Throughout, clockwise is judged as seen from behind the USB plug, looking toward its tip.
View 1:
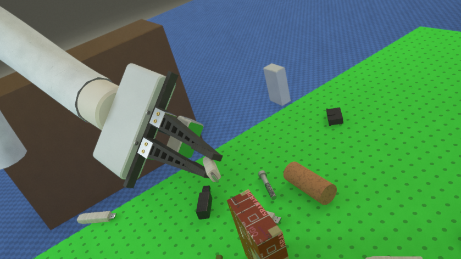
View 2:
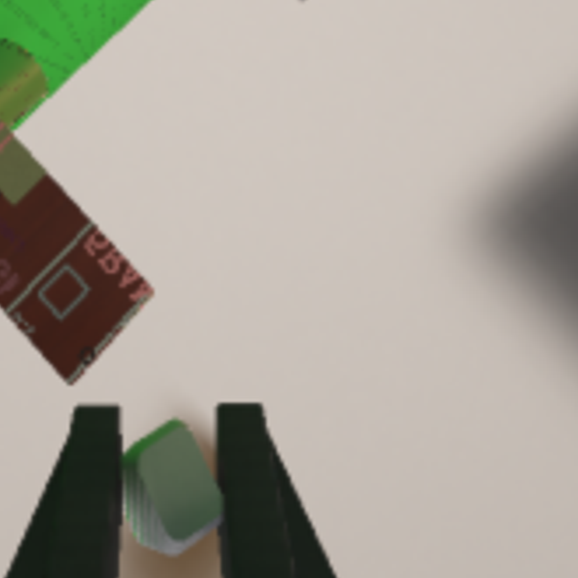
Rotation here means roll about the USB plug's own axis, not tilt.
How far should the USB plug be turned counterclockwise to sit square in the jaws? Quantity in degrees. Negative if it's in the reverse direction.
-29

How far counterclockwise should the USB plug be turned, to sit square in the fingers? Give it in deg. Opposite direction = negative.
-29
